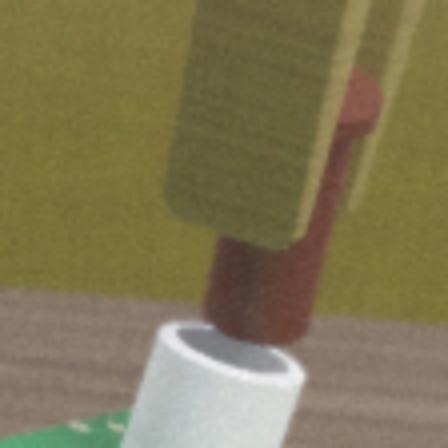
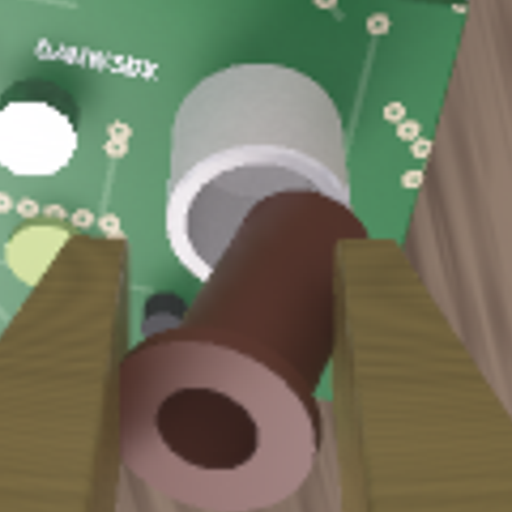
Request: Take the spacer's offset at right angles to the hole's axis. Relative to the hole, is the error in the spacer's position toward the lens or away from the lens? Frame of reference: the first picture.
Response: Away from the lens
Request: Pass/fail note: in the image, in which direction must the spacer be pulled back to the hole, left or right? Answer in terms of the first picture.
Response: Left
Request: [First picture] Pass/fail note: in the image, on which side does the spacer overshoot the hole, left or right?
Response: Right
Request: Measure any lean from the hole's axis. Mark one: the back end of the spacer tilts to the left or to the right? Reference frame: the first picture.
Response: left
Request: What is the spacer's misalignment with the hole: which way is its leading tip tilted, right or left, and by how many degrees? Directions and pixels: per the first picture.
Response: Right, 6 degrees
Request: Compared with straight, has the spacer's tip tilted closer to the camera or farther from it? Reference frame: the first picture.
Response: Farther from the camera.
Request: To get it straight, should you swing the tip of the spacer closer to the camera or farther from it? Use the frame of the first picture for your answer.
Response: closer
